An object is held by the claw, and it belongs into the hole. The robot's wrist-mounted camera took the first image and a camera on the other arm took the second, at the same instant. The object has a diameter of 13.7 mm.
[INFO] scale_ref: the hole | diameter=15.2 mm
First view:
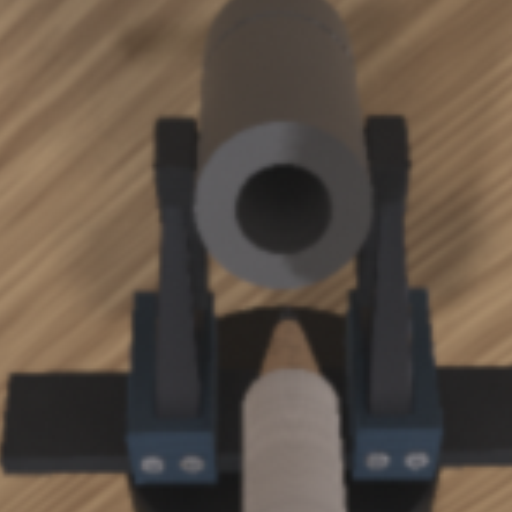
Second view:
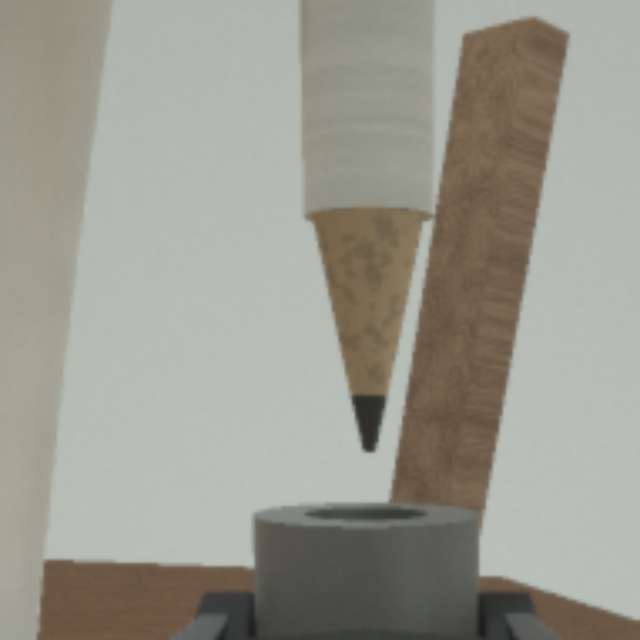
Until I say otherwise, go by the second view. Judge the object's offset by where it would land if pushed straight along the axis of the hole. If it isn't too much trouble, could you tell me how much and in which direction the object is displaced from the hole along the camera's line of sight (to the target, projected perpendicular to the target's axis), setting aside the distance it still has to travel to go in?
12 mm toward the camera

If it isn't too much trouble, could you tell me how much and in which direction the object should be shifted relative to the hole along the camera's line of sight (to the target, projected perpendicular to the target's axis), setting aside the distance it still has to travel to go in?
12 mm away from the camera

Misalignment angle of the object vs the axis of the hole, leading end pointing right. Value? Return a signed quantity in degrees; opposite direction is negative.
0.2
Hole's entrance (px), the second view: (366, 513)
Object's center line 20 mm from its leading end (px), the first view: (290, 388)
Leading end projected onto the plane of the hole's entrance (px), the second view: (369, 525)
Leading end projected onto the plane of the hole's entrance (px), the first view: (286, 279)
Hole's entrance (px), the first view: (283, 210)
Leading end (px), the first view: (287, 308)
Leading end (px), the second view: (369, 451)

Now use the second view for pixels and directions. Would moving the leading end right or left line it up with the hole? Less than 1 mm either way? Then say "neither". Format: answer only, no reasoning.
neither
